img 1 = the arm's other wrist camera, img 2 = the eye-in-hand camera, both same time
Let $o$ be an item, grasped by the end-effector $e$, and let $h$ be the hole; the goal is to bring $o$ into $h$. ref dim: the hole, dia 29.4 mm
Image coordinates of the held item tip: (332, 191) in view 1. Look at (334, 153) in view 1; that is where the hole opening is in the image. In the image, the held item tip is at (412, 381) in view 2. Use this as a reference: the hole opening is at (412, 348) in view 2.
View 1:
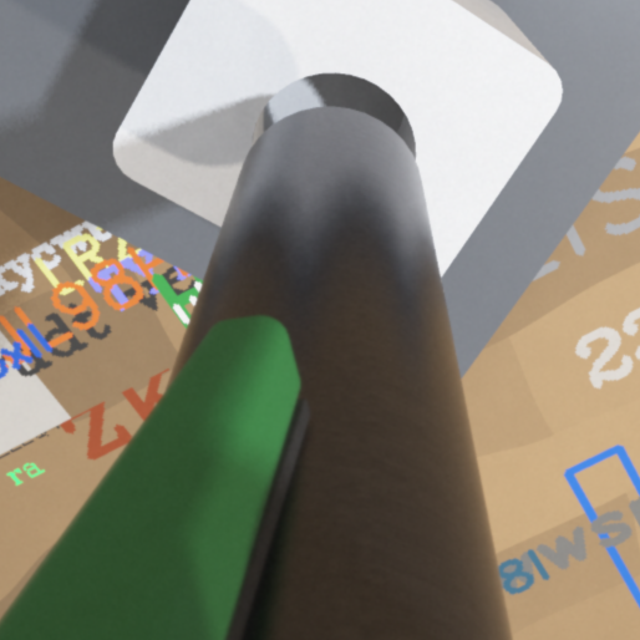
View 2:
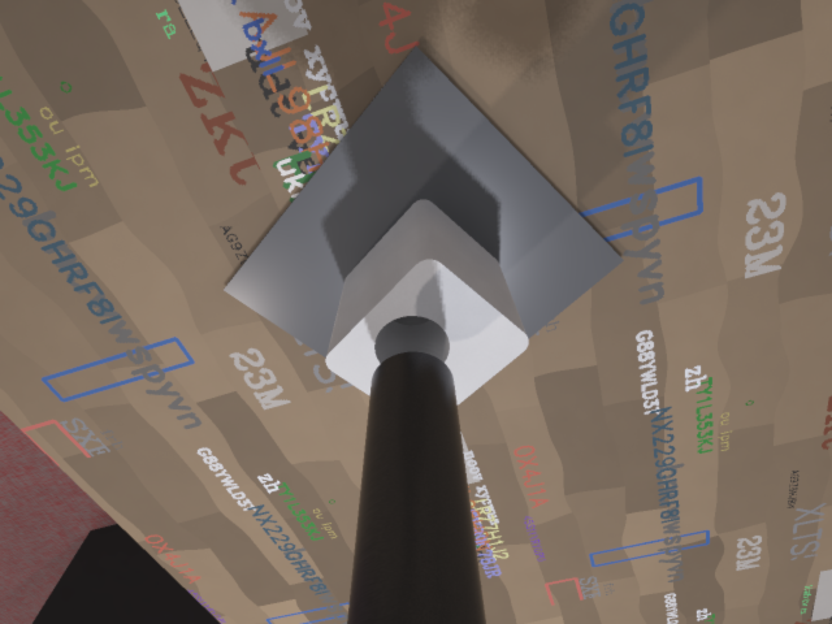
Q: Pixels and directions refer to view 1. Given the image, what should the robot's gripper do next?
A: It's lined up and straight, so push it straight in.
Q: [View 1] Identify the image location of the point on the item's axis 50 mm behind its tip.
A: (322, 335)
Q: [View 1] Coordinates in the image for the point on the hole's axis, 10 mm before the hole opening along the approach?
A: (333, 170)
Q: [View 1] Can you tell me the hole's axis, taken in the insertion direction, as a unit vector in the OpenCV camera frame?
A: [-0.11, -0.38, 0.92]
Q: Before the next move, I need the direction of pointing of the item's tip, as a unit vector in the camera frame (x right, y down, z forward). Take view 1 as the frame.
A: [-0.11, -0.38, 0.92]
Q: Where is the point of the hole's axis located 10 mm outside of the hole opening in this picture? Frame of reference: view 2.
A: (412, 363)
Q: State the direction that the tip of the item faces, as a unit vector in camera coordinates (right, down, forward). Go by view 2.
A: [-0.02, -0.51, 0.86]
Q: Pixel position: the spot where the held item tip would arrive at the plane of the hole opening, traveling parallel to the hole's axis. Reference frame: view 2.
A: (412, 347)
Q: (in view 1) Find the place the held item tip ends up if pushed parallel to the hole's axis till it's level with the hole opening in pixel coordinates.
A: (334, 154)
